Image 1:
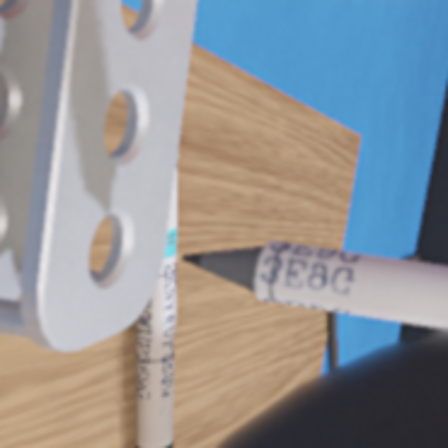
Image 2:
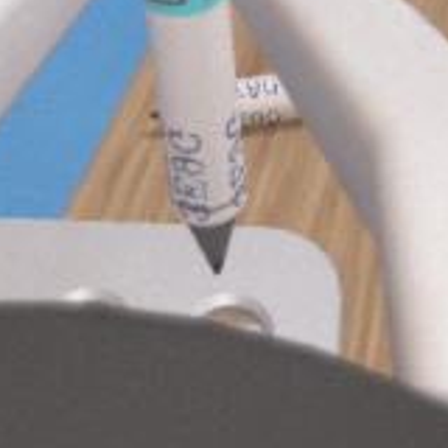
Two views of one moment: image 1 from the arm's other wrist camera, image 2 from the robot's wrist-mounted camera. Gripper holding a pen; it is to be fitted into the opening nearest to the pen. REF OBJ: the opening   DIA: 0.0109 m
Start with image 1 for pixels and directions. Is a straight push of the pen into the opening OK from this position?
Yes. It's lined up and straight, so slide it straight in.
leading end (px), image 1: (183, 257)
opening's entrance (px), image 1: (111, 248)
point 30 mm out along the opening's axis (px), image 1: (303, 277)
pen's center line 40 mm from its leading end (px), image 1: (435, 295)
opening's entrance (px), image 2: (226, 333)
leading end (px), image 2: (217, 272)
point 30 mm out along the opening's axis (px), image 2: (206, 161)
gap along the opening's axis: 11 mm
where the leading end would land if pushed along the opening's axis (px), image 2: (224, 332)
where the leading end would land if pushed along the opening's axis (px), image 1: (112, 246)
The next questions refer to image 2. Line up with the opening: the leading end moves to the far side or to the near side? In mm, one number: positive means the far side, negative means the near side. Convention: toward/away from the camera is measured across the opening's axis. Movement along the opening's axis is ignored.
0
